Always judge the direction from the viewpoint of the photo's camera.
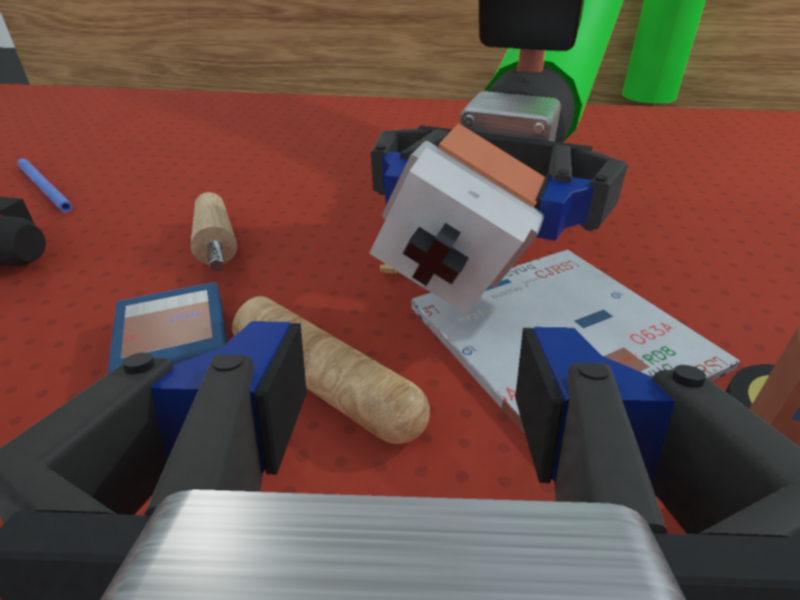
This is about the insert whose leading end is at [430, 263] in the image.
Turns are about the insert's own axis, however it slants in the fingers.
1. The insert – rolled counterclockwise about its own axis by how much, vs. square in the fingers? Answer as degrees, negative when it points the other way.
-25
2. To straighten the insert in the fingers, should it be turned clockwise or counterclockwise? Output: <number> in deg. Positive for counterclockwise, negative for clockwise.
25
